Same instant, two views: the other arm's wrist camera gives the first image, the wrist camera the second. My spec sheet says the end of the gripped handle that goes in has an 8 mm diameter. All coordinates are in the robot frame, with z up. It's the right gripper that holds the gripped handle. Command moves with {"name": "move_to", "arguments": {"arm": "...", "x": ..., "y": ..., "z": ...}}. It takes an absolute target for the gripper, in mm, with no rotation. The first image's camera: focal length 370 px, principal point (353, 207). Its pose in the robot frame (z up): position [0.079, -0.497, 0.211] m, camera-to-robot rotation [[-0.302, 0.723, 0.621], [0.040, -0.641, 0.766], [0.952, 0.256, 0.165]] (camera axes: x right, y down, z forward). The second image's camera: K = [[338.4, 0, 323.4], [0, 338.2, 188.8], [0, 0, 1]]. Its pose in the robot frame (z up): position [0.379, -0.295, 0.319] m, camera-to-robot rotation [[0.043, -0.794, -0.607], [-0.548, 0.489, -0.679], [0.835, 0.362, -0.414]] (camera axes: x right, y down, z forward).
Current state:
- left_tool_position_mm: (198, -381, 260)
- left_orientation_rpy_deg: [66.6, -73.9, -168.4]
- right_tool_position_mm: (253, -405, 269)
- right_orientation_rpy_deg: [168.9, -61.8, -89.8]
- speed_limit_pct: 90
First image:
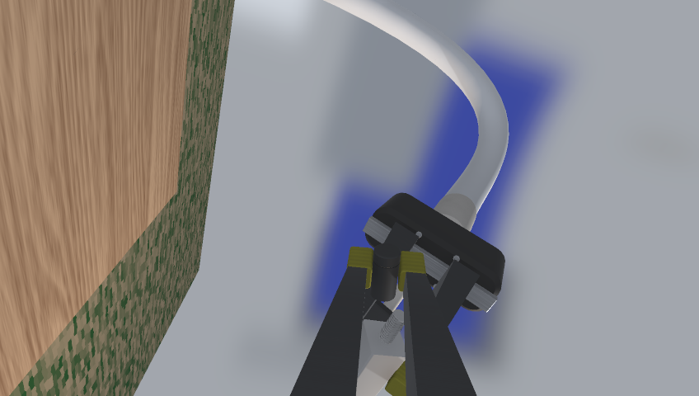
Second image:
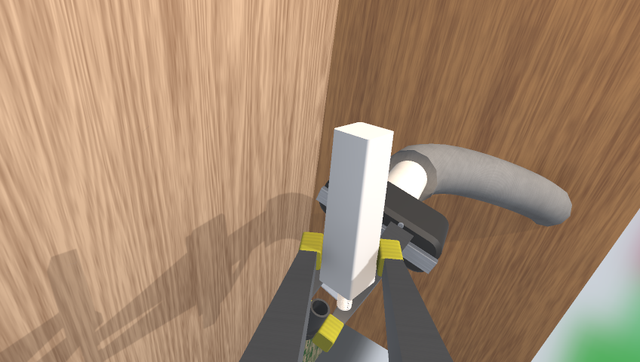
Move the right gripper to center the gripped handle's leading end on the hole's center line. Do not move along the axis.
{"name": "move_to", "arguments": {"arm": "right", "x": 255, "y": -406, "z": 259}}
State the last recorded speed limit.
90%
